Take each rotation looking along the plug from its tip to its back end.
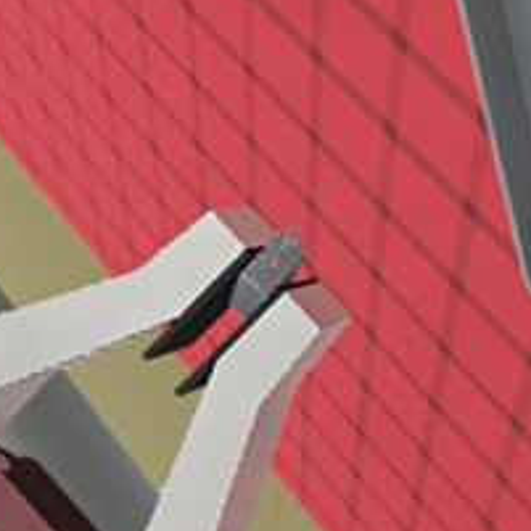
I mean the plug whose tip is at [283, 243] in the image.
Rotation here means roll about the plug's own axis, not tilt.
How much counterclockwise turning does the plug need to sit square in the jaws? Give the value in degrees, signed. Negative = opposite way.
-7

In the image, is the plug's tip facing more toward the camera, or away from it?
toward
